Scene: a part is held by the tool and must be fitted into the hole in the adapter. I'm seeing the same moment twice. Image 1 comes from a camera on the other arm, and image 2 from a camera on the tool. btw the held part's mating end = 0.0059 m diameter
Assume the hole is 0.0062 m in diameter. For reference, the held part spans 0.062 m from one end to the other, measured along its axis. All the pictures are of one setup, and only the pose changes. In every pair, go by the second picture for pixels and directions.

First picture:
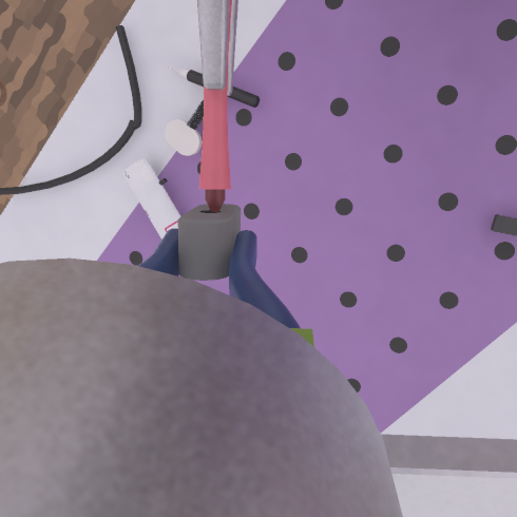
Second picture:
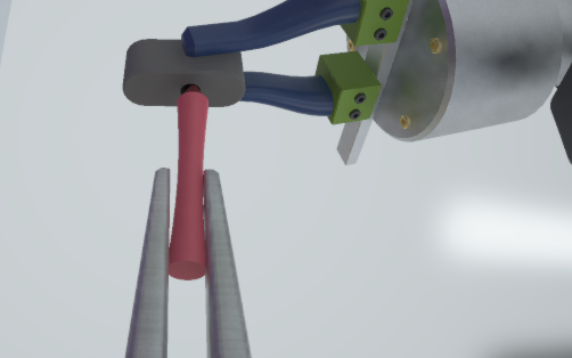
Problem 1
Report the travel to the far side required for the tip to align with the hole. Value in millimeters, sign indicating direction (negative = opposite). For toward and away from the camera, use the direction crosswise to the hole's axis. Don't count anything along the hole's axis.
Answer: 1
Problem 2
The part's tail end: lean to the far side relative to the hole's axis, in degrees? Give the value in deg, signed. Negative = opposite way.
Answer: -0.3
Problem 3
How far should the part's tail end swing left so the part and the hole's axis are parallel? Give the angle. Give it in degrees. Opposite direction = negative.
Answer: -2.3
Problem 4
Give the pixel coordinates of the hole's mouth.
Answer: (190, 91)

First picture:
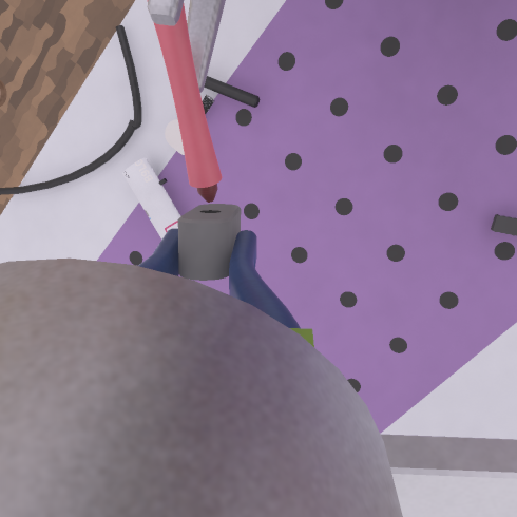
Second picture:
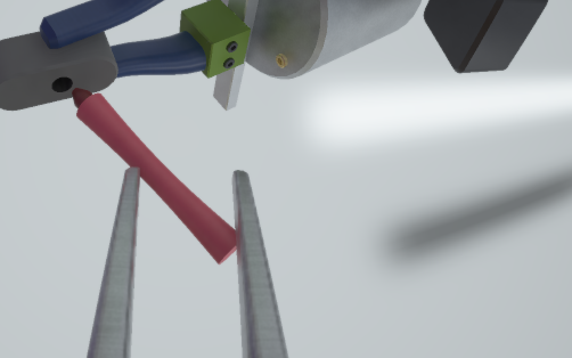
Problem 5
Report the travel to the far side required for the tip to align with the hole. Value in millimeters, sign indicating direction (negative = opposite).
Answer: 0
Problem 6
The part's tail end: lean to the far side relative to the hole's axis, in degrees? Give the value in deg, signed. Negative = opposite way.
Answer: 10.0
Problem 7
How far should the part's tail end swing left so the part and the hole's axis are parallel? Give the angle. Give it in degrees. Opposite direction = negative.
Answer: 23.3
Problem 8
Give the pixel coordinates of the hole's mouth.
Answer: (62, 84)

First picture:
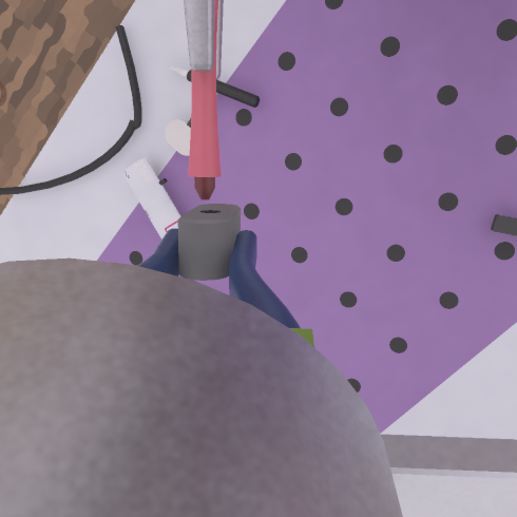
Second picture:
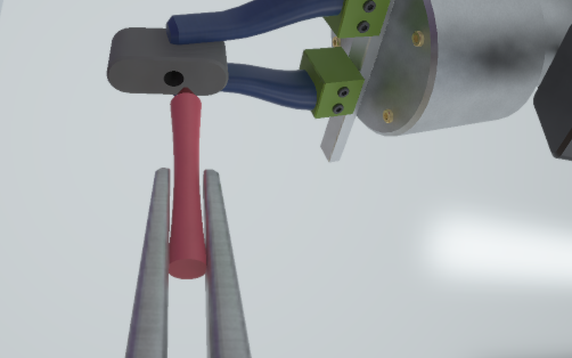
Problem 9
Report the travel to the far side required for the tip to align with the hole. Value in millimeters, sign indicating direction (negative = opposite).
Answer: -1
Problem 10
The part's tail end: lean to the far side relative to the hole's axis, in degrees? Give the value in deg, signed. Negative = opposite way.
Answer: 0.0
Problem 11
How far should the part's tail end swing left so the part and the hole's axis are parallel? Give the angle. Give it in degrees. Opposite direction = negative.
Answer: 0.0
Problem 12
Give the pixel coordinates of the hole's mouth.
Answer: (173, 78)

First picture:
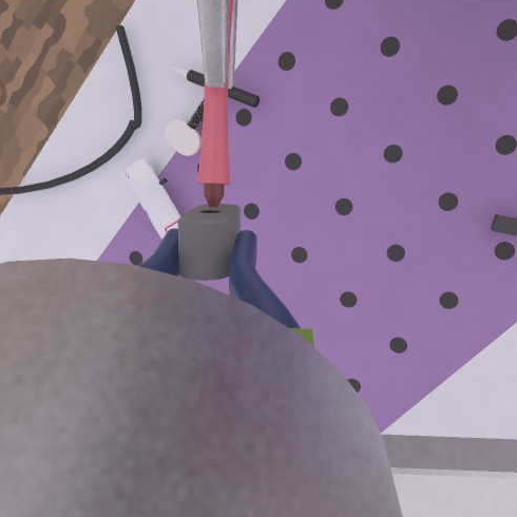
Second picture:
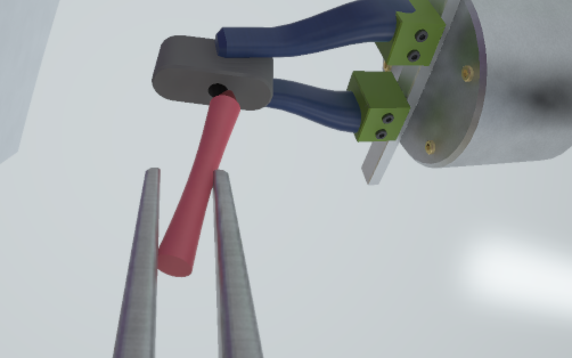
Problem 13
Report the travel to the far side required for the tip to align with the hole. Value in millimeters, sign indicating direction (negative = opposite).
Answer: 1
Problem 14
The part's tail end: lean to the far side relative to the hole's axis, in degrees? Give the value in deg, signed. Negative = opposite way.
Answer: -0.4
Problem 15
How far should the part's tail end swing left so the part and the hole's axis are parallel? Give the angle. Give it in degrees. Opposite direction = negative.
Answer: -7.8
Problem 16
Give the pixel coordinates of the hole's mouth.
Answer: (218, 91)

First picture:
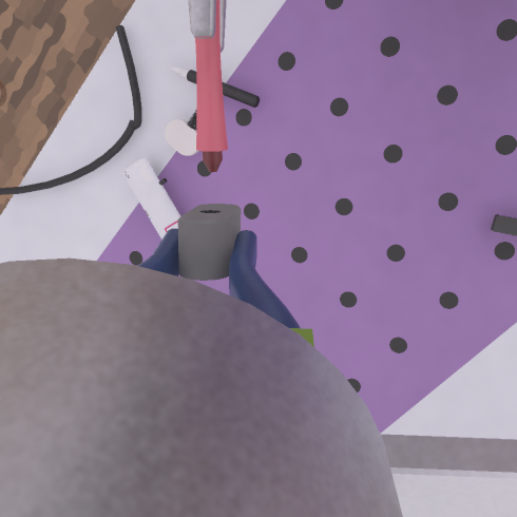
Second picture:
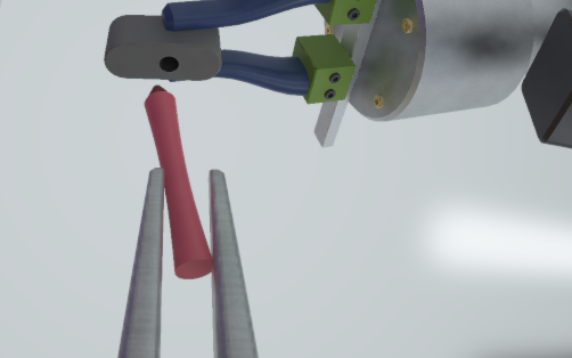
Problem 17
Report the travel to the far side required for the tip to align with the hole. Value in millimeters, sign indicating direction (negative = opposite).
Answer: 0
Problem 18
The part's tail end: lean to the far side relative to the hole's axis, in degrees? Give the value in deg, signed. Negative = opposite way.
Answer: 0.5
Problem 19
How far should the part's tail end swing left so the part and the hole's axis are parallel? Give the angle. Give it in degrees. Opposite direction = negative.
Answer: 9.7
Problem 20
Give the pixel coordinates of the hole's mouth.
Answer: (169, 64)
